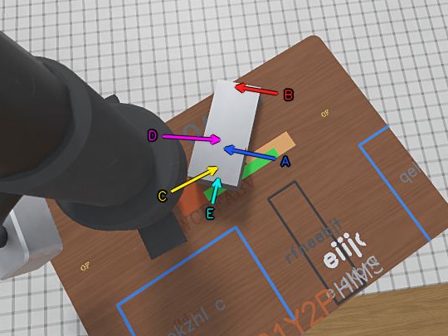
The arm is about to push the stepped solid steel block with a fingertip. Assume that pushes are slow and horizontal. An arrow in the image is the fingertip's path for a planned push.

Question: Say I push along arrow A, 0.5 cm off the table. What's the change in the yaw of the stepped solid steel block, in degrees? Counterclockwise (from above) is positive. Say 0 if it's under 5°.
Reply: 0
